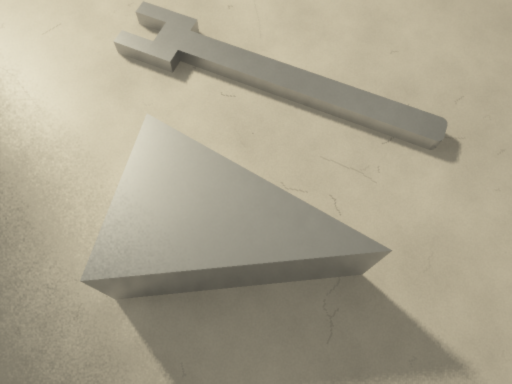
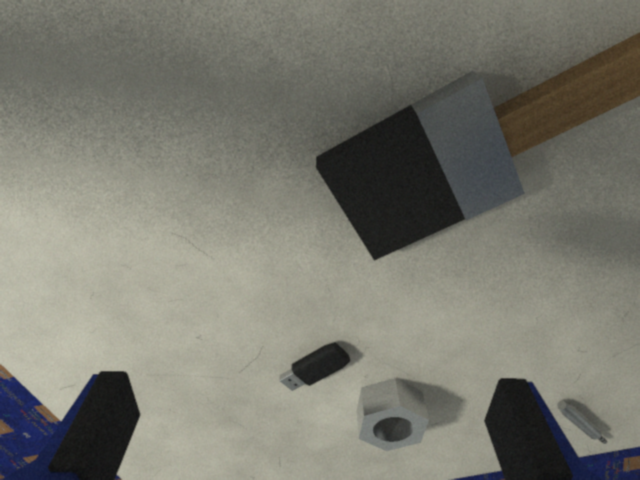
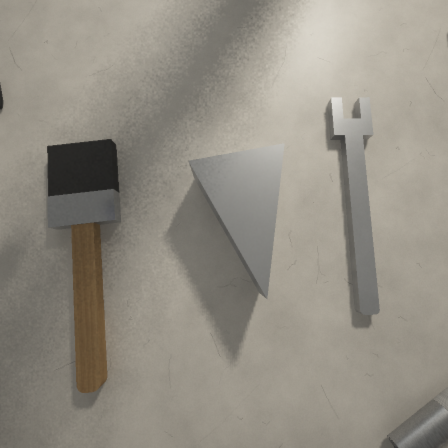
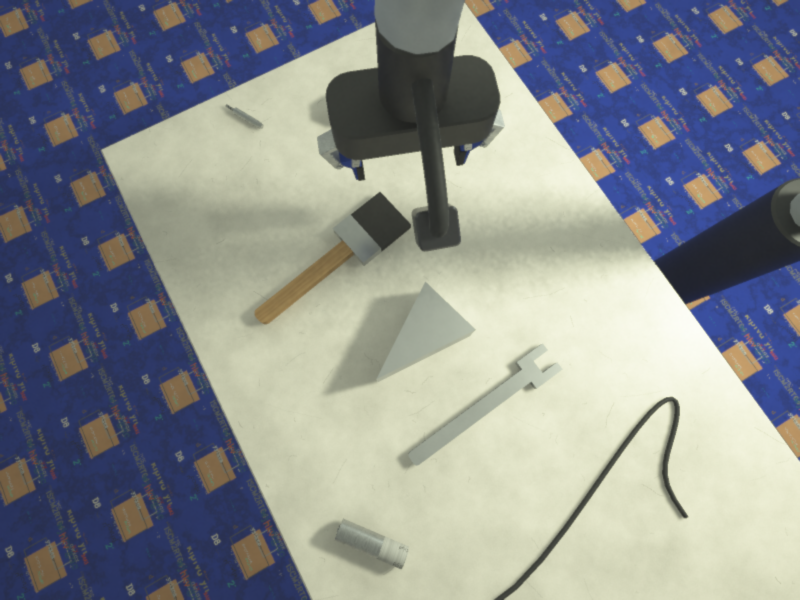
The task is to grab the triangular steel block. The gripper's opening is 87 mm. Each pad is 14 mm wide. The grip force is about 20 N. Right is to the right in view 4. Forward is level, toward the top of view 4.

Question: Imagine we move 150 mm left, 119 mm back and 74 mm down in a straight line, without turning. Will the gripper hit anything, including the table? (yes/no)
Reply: no
